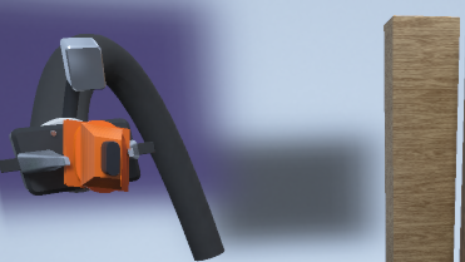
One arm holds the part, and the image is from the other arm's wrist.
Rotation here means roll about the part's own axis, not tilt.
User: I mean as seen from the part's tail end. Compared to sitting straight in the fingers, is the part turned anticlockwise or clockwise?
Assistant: Anticlockwise
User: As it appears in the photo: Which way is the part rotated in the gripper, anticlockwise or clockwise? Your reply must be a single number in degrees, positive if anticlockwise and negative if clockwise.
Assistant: -15
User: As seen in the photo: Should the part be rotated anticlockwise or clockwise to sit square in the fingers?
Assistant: Anticlockwise
